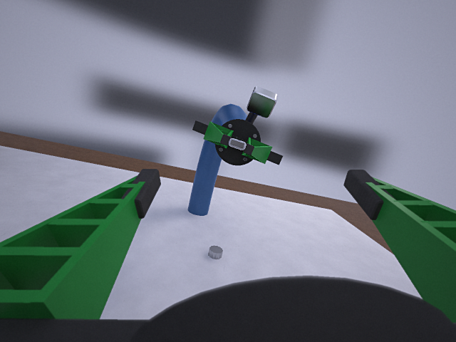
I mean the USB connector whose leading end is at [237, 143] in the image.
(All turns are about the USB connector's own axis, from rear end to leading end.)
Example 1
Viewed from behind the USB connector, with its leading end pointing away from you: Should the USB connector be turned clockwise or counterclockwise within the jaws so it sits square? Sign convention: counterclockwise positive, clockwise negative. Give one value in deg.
+4

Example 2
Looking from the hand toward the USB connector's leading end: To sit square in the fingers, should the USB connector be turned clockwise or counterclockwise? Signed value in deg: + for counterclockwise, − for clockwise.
+4
